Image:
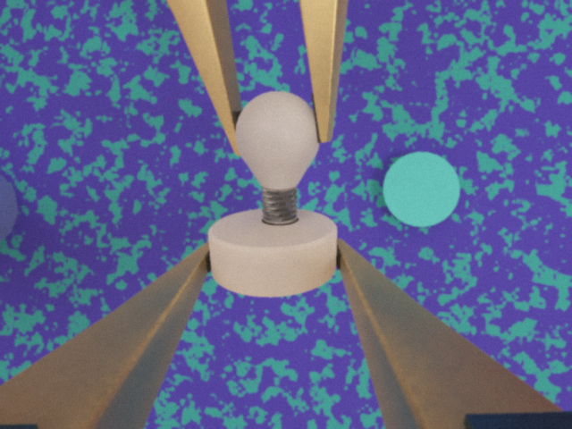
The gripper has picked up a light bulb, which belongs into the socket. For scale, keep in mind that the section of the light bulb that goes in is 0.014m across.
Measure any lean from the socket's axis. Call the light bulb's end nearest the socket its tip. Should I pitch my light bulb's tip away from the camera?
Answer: No.

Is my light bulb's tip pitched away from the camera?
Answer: Yes.

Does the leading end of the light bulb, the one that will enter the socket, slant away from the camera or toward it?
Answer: away
